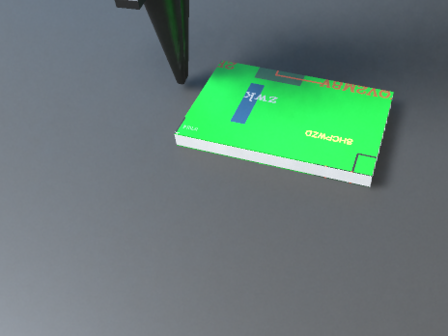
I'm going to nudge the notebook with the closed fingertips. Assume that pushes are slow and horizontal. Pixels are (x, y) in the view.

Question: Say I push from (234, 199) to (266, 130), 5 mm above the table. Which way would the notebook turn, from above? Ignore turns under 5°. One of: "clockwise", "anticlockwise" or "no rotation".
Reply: clockwise
